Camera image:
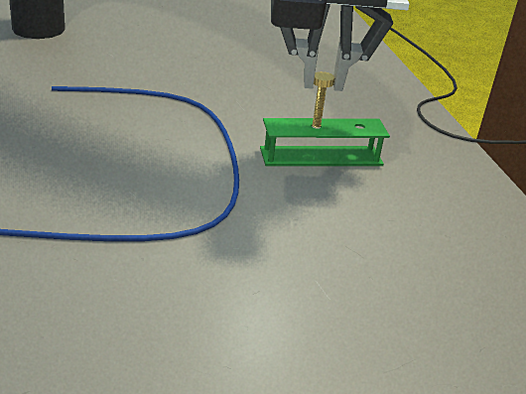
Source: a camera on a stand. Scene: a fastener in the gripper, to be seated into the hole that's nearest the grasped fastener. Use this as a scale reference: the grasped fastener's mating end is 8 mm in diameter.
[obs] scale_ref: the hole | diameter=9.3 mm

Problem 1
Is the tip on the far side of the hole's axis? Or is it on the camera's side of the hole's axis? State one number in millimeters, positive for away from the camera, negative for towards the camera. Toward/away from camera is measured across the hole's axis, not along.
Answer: 0
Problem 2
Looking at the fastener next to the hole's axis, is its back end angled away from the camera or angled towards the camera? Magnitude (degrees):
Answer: 0.0°
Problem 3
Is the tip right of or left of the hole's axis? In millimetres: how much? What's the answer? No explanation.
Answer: 0 mm
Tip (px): (316, 125)
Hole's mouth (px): (316, 126)
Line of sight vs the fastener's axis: 63.3°
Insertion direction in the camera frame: [-0.07, 0.80, 0.59]
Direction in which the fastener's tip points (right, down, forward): [-0.07, 0.80, 0.59]
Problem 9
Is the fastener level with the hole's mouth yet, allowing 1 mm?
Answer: Yes
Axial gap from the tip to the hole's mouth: 0 mm
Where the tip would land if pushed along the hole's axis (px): (316, 125)
